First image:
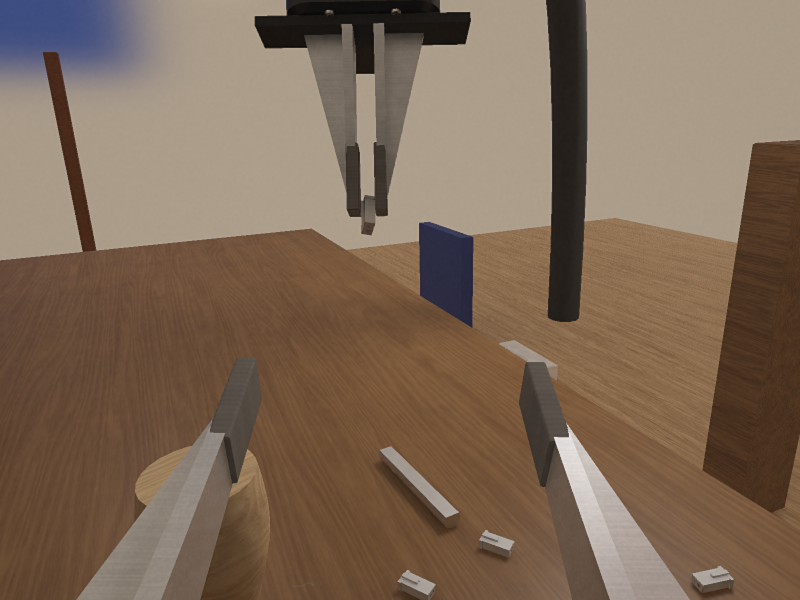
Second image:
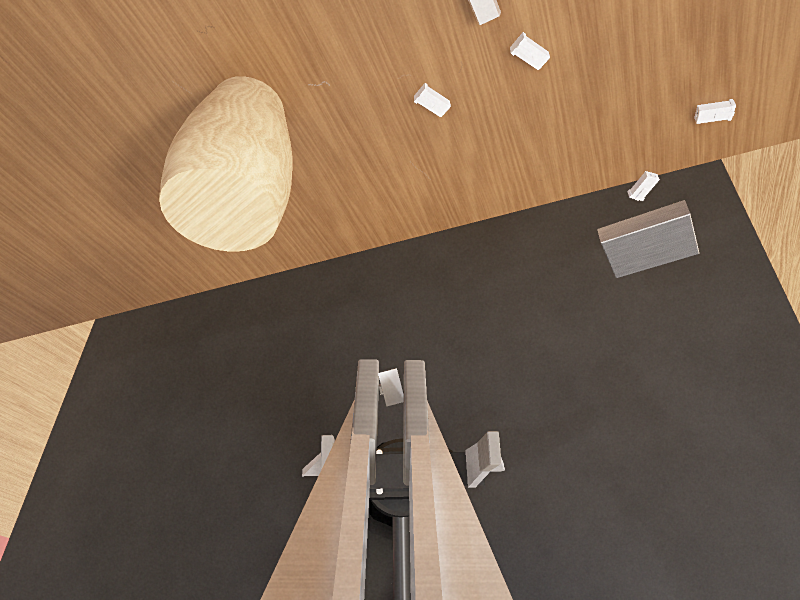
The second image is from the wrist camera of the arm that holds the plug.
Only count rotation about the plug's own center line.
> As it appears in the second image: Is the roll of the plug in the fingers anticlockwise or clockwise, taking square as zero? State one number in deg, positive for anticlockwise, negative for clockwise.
15
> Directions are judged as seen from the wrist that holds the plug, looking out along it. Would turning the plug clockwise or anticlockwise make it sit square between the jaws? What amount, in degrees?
15 deg clockwise
